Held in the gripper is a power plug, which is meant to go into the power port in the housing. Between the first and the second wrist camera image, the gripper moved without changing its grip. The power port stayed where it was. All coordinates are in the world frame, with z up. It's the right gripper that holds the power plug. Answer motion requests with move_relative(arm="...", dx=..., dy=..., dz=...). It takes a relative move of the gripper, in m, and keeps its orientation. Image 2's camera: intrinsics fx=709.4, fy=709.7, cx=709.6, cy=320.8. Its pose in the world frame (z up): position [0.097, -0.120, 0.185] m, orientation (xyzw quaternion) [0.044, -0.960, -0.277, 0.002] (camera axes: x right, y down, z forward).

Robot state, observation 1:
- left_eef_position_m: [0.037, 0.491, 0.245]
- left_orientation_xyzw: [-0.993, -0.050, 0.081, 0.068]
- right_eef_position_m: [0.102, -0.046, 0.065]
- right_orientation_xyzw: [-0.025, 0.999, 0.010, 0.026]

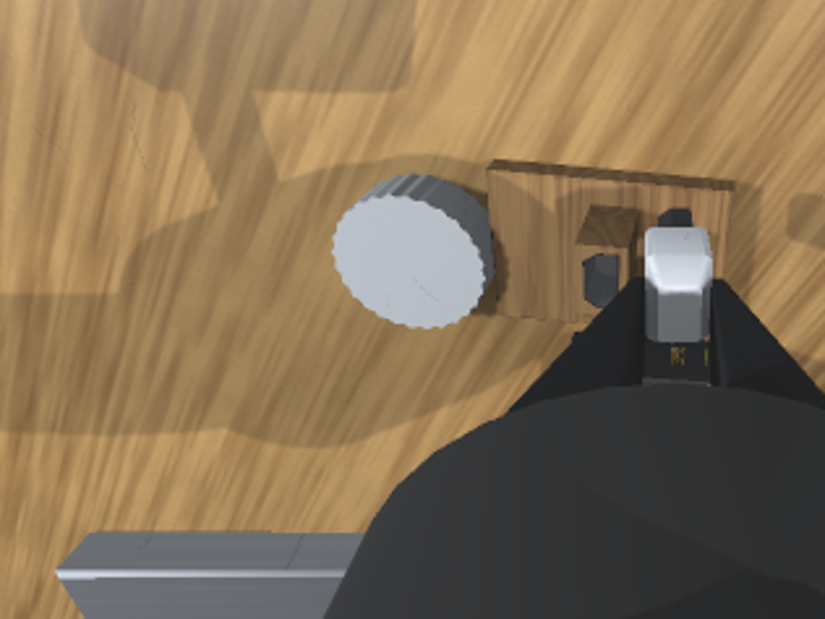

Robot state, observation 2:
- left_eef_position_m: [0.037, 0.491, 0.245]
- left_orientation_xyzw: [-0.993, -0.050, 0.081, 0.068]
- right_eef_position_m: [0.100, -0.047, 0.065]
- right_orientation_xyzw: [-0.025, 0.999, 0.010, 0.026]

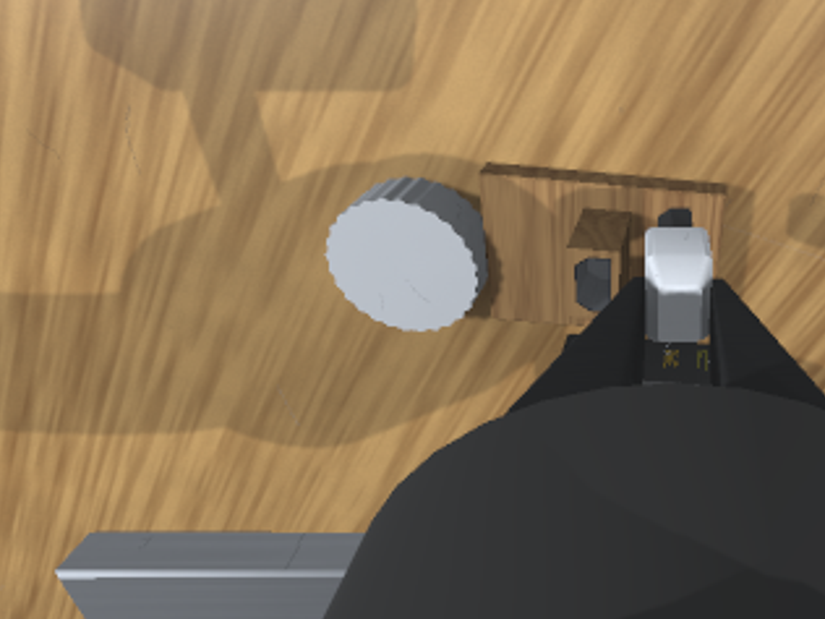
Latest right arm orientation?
[-0.025, 0.999, 0.010, 0.026]
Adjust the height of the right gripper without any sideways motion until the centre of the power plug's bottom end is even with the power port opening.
move_relative(arm="right", dx=0.000, dy=0.000, dz=-0.002)
